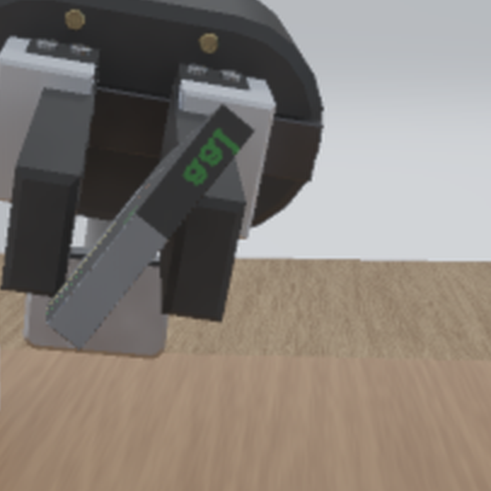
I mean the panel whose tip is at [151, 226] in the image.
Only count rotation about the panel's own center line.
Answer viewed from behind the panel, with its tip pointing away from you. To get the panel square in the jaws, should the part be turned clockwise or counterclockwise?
Clockwise

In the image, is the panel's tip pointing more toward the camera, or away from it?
Toward
